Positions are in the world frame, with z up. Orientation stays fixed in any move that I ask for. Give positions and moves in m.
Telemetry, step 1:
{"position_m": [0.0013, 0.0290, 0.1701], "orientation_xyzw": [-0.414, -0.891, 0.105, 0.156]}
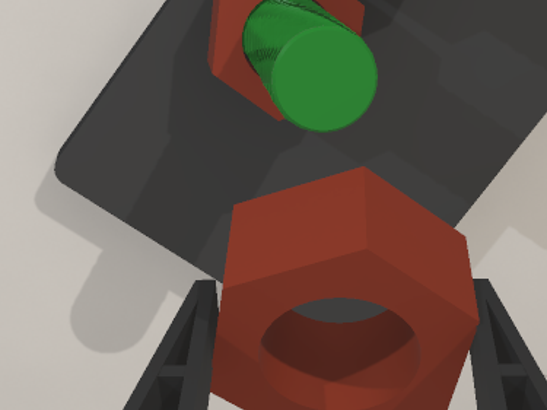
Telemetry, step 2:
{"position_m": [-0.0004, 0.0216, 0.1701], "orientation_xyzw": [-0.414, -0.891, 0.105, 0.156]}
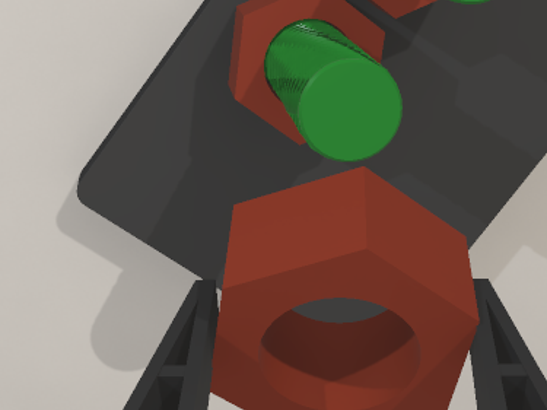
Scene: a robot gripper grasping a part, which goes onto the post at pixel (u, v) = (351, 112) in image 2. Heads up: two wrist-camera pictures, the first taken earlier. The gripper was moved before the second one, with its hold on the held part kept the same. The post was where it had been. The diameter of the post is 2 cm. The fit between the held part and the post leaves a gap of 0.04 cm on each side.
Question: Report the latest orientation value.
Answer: [-0.414, -0.891, 0.105, 0.156]
